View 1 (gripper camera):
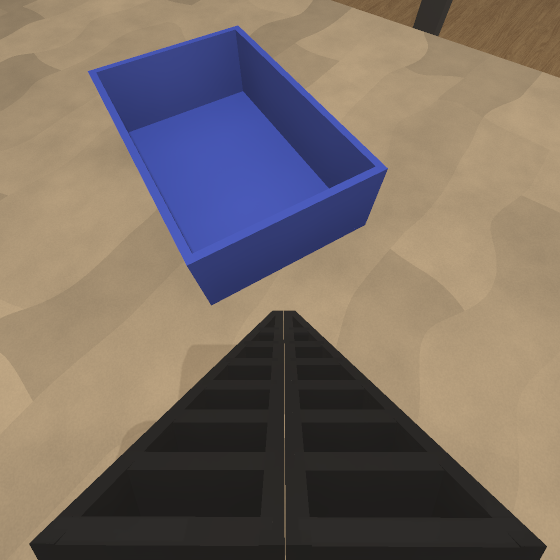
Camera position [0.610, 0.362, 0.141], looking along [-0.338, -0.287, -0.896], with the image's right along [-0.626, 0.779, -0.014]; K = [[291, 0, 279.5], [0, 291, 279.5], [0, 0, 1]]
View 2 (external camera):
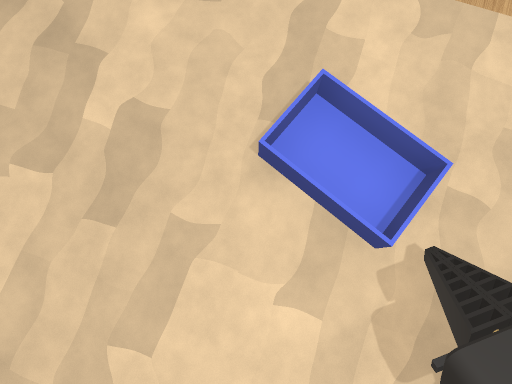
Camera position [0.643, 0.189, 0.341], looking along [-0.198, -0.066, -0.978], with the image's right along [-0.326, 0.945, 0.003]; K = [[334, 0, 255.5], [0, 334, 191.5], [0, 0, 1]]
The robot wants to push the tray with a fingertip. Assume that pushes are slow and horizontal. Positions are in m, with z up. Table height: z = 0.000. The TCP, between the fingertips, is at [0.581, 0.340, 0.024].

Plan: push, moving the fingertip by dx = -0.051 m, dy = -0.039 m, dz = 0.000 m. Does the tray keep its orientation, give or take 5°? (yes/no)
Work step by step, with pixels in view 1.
The push goes from [283, 326] to [286, 205].
In view 1, it goes mostly up.
The center of mass is at [228, 156]. Projected to the push's height, it's at [225, 144].
The push's line passes right of the center of mass.
Pushing up, right of the center of mass, turns it counterclockwise.
Answer: no

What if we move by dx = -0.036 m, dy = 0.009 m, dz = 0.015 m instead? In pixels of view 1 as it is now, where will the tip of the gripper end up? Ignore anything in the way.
[356, 260]
